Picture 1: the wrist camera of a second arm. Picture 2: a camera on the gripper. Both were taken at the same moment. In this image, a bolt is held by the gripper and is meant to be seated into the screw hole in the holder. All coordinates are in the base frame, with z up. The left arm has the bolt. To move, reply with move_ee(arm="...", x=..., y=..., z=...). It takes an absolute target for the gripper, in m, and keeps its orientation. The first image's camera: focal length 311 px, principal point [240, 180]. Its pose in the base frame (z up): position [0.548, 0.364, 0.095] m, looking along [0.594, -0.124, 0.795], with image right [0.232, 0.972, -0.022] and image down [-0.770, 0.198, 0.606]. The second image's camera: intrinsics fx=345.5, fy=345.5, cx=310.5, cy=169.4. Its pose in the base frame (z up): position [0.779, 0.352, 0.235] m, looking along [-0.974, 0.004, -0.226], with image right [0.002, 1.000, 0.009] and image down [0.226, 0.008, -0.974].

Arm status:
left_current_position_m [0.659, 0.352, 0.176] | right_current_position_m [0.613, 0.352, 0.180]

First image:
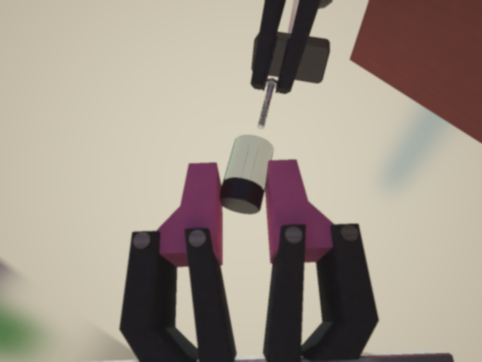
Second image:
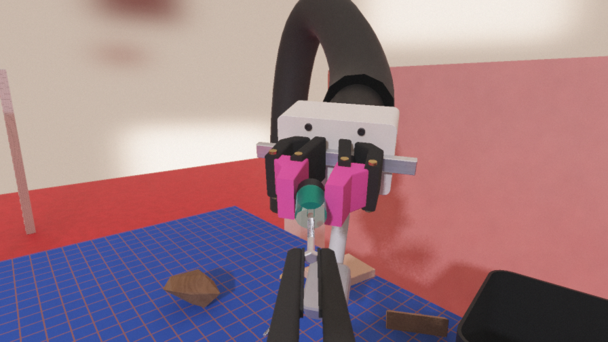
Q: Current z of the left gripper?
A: 0.176 m

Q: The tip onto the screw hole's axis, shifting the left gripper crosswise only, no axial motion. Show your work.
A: Now at [0.659, 0.352, 0.176]
Move by [-0.001, 0.000, -0.006]
x: 0.659 - 0.001 = 0.658
y: 0.352 + 0.000 = 0.352
z: 0.176 - 0.006 = 0.170
Answer: move_ee(arm="left", x=0.658, y=0.352, z=0.170)

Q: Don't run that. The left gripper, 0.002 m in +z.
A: move_ee(arm="left", x=0.659, y=0.352, z=0.178)
